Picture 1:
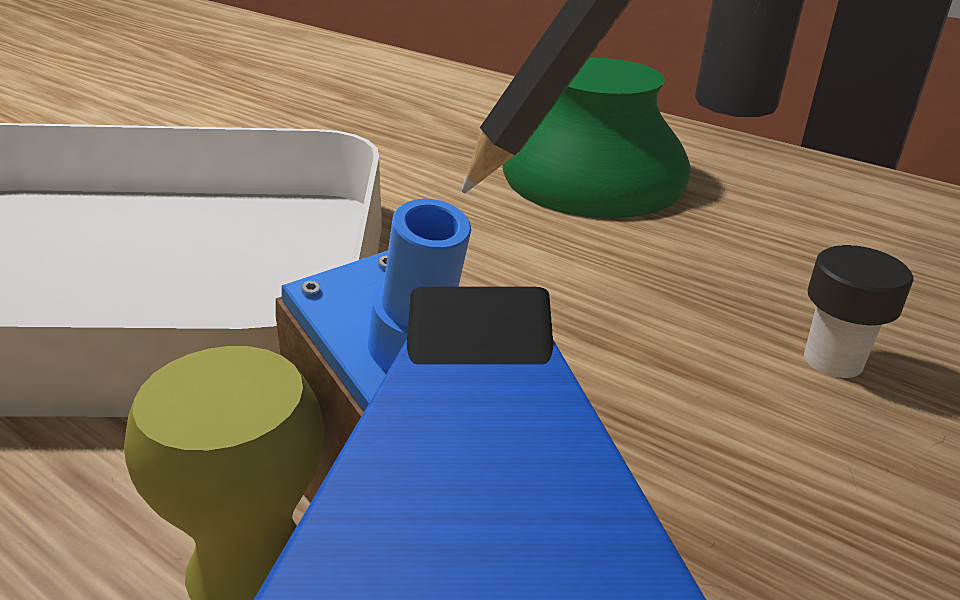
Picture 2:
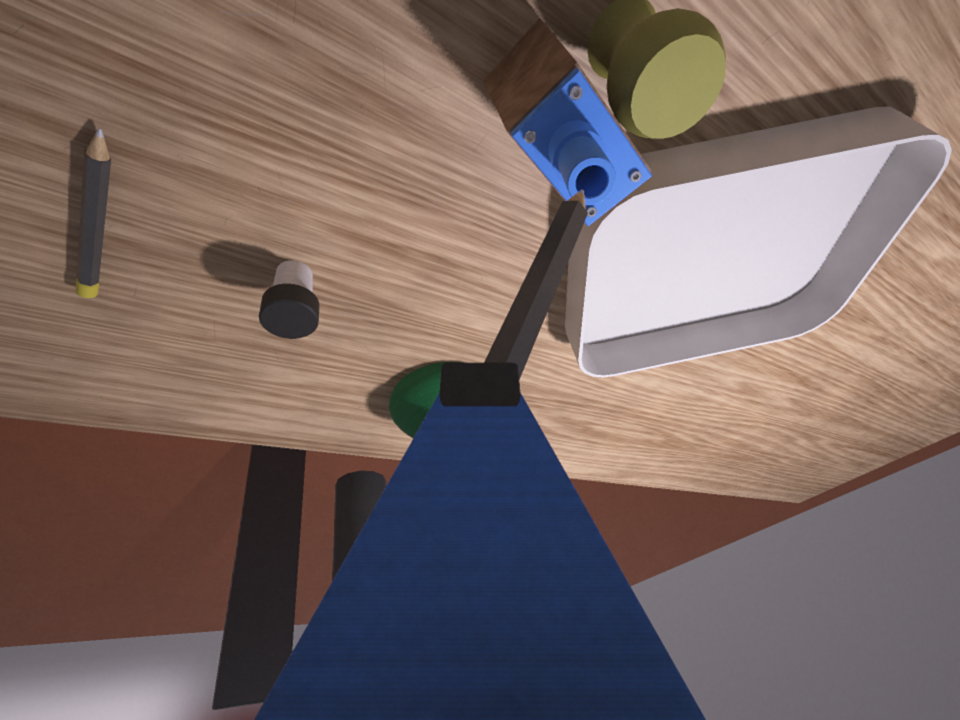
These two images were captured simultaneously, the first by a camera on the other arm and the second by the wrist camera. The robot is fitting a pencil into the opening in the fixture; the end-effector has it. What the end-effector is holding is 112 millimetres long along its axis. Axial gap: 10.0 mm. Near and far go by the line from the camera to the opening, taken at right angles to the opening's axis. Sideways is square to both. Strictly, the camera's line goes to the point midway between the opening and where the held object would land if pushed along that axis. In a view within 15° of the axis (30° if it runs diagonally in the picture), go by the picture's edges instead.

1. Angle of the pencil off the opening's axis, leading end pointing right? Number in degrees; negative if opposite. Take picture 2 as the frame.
23
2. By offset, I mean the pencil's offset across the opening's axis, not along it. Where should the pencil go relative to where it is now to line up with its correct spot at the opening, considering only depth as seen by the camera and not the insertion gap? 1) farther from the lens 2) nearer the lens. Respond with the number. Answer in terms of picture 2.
1
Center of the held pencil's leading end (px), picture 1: (463, 191)
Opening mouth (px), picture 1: (432, 222)
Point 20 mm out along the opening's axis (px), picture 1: (446, 144)
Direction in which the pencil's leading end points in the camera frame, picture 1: [-0.54, 0.68, 0.49]
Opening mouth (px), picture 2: (591, 181)
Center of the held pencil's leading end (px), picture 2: (582, 191)
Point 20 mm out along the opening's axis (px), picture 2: (603, 204)
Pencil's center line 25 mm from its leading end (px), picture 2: (563, 232)
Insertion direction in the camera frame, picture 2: [-0.01, -0.65, 0.76]
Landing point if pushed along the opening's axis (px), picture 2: (577, 180)
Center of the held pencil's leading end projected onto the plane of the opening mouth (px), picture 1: (455, 228)
